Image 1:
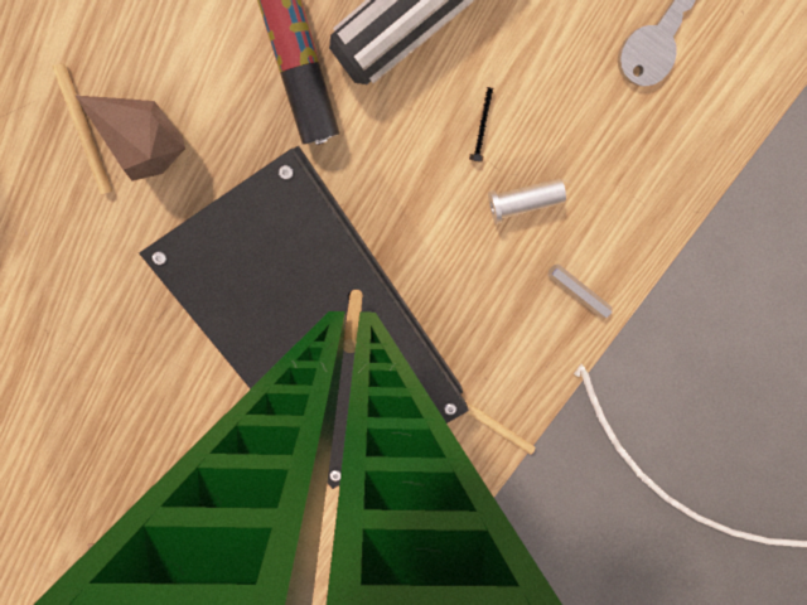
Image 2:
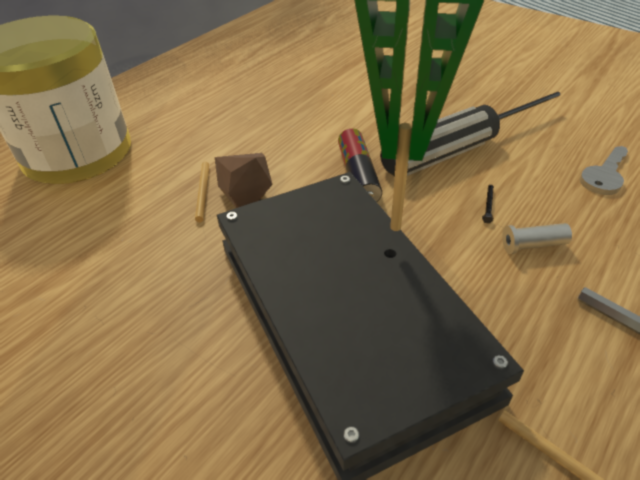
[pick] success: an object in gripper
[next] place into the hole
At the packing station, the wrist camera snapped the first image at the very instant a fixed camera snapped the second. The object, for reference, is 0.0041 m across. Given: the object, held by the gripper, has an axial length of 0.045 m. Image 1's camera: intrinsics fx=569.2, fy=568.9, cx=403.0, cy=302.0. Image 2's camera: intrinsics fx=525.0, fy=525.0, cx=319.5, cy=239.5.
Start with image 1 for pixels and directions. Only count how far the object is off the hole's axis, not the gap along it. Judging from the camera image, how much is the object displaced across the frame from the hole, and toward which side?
0.7 mm toward the right
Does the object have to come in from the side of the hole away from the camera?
No
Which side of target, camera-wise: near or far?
Near.
